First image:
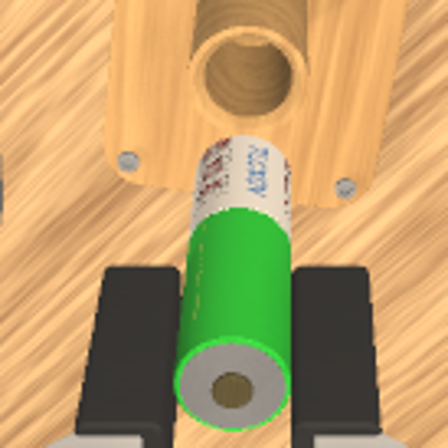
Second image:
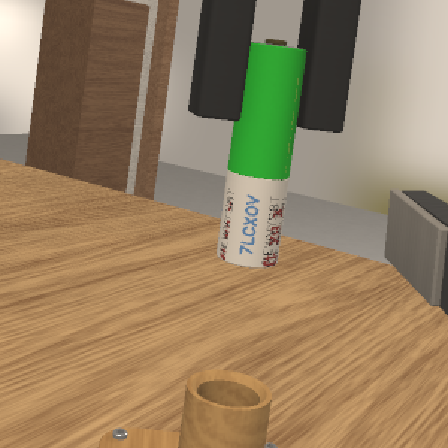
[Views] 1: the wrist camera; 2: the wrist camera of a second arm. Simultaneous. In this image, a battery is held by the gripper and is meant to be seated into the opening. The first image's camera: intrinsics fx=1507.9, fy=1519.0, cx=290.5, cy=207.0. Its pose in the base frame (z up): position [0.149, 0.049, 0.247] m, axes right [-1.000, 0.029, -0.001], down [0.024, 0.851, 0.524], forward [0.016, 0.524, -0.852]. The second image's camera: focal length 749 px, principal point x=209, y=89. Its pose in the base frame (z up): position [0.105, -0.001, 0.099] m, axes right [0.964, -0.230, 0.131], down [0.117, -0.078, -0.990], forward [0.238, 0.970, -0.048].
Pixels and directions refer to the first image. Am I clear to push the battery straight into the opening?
Yes. It's lined up and straight, so push it straight in.

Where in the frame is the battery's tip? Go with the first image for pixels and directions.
x=243, y=176

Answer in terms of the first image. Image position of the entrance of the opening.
x=248, y=81

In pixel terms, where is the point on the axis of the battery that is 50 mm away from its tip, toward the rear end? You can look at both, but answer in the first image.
x=232, y=387

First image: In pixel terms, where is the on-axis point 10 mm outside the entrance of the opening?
x=246, y=110

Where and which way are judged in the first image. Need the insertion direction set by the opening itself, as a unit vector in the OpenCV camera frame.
[0.00, -0.52, 0.85]

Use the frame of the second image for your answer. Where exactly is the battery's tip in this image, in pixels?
x=246, y=259

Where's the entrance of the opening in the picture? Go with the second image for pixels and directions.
x=229, y=388

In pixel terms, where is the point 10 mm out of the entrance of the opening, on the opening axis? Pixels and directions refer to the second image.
x=234, y=347

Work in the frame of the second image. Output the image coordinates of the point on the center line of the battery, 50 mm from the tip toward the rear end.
x=275, y=45

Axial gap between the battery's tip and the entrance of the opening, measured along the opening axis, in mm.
30.9 mm

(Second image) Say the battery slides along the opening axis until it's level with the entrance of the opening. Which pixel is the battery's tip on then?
x=228, y=388

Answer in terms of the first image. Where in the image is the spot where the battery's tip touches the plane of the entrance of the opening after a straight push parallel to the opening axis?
x=248, y=81
